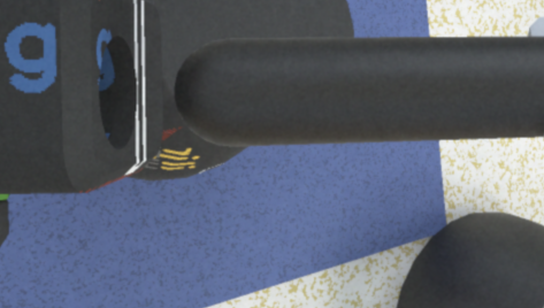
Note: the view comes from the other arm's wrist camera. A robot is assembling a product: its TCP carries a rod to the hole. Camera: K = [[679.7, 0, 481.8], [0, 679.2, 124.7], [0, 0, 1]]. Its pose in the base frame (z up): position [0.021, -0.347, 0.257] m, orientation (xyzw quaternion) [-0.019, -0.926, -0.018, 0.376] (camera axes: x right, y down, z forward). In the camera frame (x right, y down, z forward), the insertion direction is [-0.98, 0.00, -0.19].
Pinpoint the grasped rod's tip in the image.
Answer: x=177, y=93

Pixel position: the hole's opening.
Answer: x=119, y=92

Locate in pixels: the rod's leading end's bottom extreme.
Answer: x=177, y=104

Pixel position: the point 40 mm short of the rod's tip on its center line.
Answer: x=517, y=87

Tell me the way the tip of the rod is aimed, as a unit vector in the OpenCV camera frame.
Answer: [-0.99, 0.03, -0.15]

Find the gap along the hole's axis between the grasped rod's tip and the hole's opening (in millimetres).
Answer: 6.8 mm

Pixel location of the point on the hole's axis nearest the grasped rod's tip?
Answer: x=181, y=93

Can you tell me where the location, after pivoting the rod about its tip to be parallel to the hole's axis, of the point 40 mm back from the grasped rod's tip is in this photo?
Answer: x=515, y=97

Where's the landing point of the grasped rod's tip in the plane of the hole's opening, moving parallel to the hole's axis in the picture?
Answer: x=113, y=92

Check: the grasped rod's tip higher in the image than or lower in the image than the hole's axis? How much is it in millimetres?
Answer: 0.0 mm

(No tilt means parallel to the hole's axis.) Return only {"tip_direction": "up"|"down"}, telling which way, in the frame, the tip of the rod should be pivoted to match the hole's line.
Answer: {"tip_direction": "up"}

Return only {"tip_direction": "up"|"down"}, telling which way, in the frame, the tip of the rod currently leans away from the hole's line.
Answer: {"tip_direction": "down"}

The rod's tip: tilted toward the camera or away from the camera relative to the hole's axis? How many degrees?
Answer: away, 2°

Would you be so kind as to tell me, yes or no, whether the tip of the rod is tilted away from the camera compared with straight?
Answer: Yes

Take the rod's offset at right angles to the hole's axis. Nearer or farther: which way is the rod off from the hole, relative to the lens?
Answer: Nearer

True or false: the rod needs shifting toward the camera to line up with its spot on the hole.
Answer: False

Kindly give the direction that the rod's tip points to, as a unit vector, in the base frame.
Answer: [0.82, 0.00, -0.58]

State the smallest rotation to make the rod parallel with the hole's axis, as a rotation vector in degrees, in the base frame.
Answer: [-1, -2, -1]
